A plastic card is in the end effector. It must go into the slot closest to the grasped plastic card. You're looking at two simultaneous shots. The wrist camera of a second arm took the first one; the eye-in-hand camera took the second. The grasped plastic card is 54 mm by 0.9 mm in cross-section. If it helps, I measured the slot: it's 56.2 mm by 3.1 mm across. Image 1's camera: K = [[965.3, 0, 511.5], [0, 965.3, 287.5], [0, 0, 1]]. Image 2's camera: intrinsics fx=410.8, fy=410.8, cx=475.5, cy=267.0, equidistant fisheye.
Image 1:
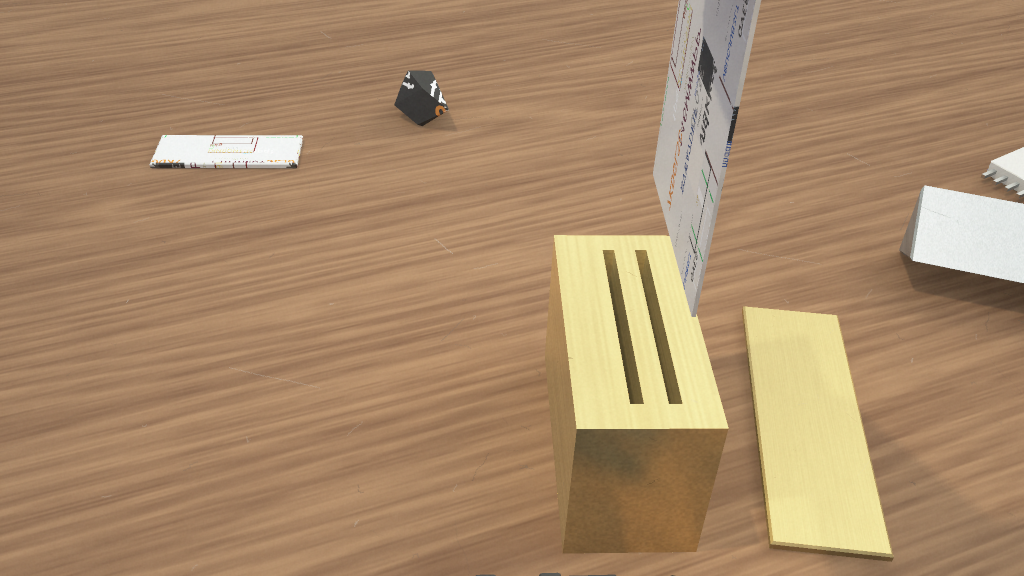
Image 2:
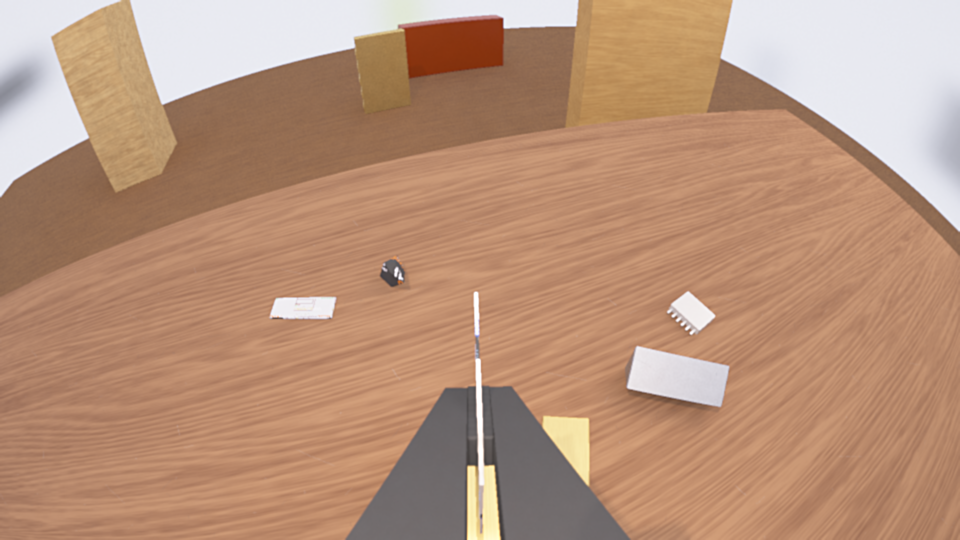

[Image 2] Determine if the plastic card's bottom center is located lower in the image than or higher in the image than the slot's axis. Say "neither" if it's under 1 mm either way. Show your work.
Bottom at [479, 472], slot at [478, 486]
Gap along the axis ≈ 24.5 mm
Pushed straight in, it lands at [479, 485]
Its miss has a component of 0.3 px up in the image
Scale that way ≈ 1.96 px/mm
Offset = 0.3 / 1.96 = 0.2 mm
Answer: neither
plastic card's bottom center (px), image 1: [672, 239]
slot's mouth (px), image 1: [656, 319]
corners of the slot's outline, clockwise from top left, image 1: [634, 250], [646, 250], [682, 403], [668, 403]
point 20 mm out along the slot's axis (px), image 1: [667, 255]
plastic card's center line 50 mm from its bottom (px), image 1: [707, 35]
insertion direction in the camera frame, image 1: [-0.03, 0.77, 0.64]
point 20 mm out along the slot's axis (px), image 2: [478, 475]
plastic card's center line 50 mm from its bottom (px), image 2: [479, 430]
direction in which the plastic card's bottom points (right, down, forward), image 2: [0.01, 0.70, 0.72]
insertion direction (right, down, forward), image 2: [0.01, 0.70, 0.72]
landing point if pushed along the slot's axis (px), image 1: [658, 319]
